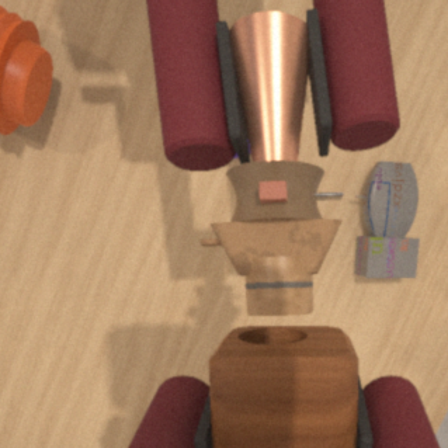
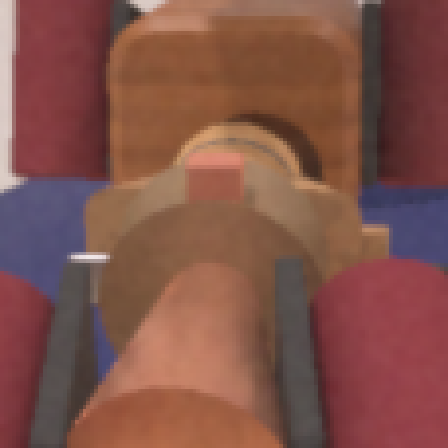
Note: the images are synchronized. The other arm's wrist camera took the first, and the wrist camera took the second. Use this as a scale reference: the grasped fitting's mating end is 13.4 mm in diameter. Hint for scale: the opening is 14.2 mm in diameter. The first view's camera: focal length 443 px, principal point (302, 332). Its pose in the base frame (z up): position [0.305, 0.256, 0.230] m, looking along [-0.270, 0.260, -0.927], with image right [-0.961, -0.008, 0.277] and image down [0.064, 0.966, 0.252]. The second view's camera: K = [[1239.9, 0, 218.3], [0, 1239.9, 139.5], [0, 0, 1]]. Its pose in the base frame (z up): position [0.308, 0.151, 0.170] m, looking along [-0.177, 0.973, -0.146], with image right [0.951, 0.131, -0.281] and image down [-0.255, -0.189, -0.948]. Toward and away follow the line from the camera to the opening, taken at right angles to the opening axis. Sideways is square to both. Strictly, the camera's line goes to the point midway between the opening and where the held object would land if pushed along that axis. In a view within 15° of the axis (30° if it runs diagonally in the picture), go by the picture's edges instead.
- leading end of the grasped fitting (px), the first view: (280, 314)
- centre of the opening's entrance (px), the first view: (272, 335)
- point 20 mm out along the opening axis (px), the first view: (271, 235)
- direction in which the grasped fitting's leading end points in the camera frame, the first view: [0.03, 1.00, 0.09]
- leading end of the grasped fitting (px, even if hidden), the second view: (237, 181)
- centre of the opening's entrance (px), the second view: (256, 177)
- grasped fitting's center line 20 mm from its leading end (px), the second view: (219, 268)
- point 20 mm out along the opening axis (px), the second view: (236, 231)
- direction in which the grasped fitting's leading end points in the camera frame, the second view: [0.09, -0.35, 0.93]
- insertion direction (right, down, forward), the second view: [0.12, -0.22, 0.97]
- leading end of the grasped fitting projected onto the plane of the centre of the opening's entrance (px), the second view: (241, 171)
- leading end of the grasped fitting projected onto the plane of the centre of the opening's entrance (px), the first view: (280, 336)

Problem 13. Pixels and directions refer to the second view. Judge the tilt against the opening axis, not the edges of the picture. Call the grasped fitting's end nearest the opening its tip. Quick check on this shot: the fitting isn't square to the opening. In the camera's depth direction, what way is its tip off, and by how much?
Toward the camera, 7°

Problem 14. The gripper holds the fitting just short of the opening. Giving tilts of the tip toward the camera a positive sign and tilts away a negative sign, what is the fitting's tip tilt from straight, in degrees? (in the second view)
+7°

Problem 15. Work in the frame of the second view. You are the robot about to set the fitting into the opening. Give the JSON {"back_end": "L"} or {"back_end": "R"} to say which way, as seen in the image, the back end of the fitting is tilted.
{"back_end": "R"}
